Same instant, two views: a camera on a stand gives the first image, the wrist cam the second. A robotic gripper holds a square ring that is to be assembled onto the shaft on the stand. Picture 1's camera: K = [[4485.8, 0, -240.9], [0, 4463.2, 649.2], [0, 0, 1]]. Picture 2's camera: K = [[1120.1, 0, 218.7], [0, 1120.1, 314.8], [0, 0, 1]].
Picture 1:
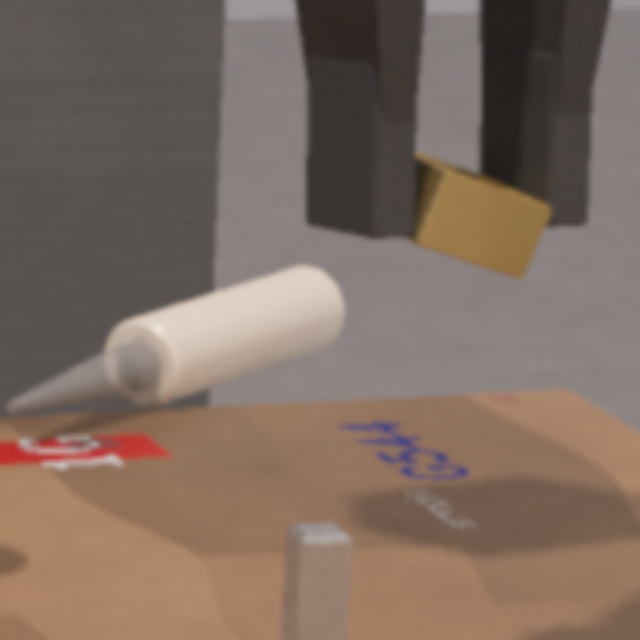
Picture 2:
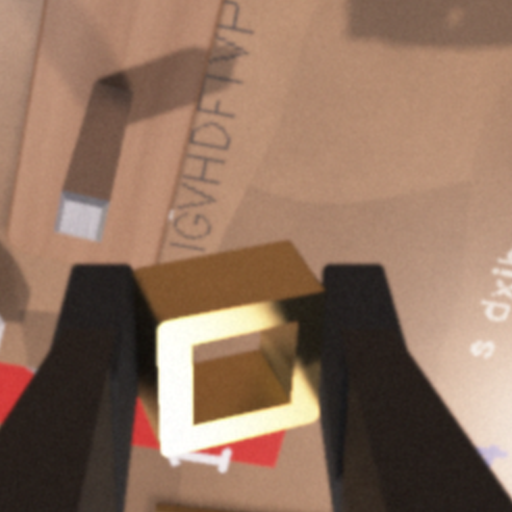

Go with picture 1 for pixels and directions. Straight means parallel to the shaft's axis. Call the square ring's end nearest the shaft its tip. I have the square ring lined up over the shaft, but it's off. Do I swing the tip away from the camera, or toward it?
Away from the camera.

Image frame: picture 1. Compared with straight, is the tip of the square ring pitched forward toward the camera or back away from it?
The tip is pitched forward toward the camera.

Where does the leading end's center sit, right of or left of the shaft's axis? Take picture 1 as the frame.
Right

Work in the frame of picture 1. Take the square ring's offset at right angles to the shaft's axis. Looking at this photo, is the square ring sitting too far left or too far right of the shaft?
It's sitting too far right.

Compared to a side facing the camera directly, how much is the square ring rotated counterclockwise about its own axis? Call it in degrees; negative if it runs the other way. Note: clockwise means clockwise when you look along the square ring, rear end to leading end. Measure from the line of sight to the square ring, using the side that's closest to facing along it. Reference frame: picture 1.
+36

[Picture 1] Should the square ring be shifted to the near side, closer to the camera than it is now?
Yes

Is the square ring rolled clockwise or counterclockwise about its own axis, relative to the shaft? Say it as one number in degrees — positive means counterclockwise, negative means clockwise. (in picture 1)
+14

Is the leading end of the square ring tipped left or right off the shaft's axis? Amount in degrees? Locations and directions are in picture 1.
19 degrees left

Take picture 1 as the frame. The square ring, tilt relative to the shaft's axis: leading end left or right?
Left
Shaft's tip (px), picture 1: (319,528)
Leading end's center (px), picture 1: (434,244)
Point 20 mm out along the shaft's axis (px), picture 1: (326,394)
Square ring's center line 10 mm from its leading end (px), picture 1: (461,180)
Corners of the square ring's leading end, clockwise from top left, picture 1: (344,207), (451,244), (525,282), (416,245)
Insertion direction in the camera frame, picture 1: [-0.01, 0.95, 0.30]
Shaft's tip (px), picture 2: (80,220)
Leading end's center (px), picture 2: (212,319)
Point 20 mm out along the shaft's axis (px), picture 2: (63,288)
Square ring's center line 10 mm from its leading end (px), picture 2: (240,369)
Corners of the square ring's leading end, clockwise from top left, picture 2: (130,267), (292,237), (284,364), (136,397)
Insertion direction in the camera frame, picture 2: [0.02, -0.55, 0.83]
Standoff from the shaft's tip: 38.7 mm
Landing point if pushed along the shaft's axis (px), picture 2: (219,178)
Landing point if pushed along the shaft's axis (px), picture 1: (419,500)
